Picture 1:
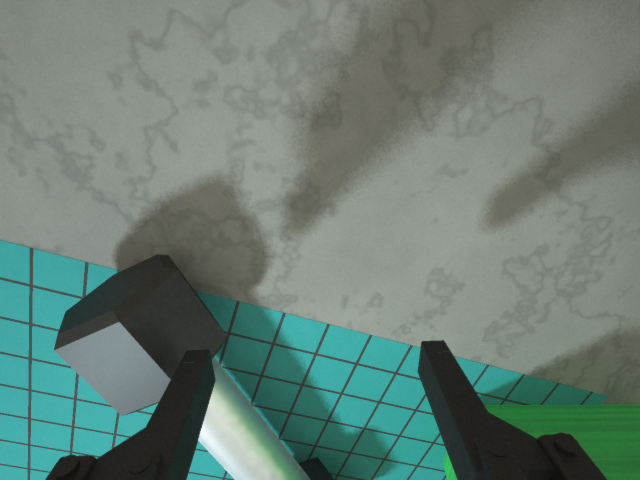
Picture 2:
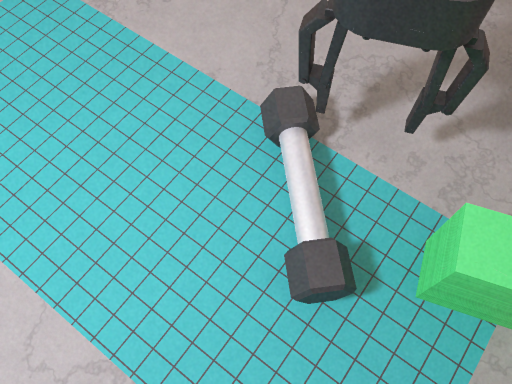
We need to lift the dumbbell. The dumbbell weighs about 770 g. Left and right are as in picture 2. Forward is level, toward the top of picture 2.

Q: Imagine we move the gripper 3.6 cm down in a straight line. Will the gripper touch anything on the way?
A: Yes.
